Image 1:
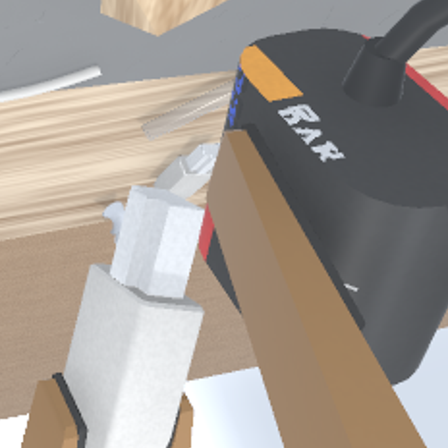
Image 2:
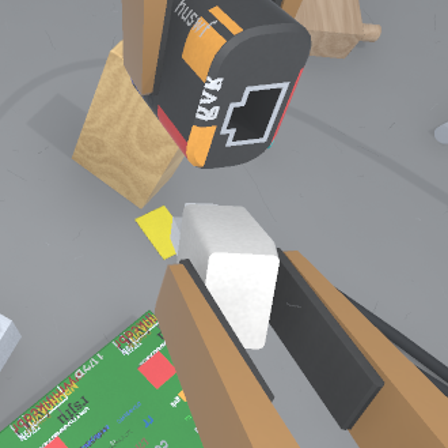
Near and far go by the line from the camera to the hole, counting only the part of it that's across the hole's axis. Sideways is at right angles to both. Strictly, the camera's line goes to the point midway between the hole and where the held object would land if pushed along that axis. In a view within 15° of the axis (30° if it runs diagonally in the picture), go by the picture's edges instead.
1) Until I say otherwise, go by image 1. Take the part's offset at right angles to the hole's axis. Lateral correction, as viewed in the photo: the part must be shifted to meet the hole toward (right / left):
Right
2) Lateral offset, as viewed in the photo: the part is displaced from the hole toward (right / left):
Left
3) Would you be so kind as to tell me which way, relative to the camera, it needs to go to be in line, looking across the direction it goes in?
Toward the camera
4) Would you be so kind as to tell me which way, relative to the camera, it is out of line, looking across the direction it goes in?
Away from the camera
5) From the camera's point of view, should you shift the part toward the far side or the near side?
The near side
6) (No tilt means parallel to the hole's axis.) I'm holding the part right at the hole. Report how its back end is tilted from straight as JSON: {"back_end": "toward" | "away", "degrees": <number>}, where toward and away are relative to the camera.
{"back_end": "toward", "degrees": 33}
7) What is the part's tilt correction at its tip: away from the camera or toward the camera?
The tip needs 33° toward the camera.
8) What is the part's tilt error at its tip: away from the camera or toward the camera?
The tip is off by 33° away from the camera.
